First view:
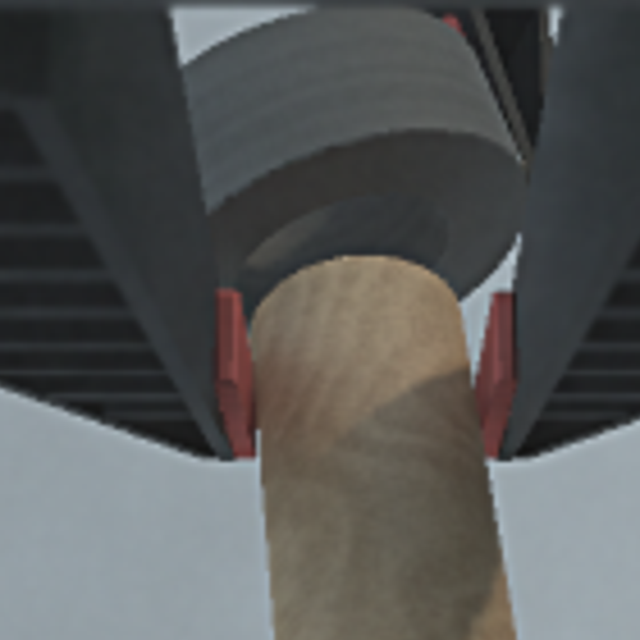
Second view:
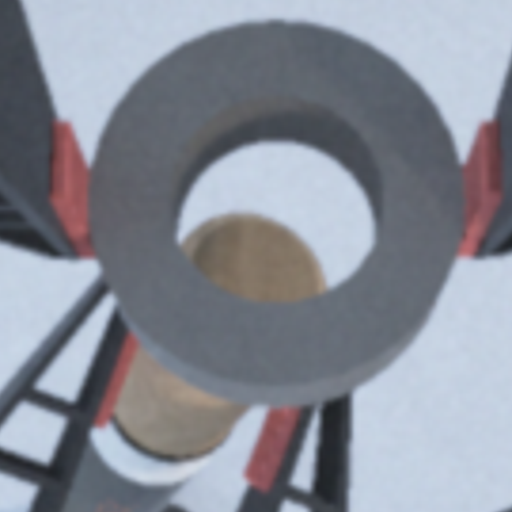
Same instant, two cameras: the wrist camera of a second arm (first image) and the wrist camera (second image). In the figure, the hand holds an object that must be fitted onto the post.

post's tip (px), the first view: (354, 317)
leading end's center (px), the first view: (342, 266)
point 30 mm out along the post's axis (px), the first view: (329, 114)
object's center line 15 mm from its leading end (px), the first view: (296, 150)
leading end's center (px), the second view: (276, 236)
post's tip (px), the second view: (254, 282)
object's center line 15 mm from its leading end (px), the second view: (276, 198)
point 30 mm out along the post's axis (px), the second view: (329, 179)
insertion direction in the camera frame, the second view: [-0.30, 0.33, 0.90]
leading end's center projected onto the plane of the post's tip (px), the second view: (255, 265)
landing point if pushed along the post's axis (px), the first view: (350, 333)
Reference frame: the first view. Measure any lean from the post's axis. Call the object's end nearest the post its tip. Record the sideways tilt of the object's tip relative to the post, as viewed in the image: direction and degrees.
Right, 12.9°
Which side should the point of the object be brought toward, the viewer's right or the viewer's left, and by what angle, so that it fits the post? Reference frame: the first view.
The viewer's left, 12.9°
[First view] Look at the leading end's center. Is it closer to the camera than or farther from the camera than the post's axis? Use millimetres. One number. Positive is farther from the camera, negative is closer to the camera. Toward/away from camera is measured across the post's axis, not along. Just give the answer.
2
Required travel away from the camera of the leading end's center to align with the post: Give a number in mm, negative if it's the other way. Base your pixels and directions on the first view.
-2
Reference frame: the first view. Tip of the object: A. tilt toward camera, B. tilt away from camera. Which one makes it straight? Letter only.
A
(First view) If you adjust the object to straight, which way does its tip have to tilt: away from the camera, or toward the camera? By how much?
Toward the camera, 13.9 degrees
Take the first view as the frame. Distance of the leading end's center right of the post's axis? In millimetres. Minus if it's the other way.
-1
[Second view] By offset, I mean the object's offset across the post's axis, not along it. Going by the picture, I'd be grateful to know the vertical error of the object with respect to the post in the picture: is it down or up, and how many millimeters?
Up, 2 mm
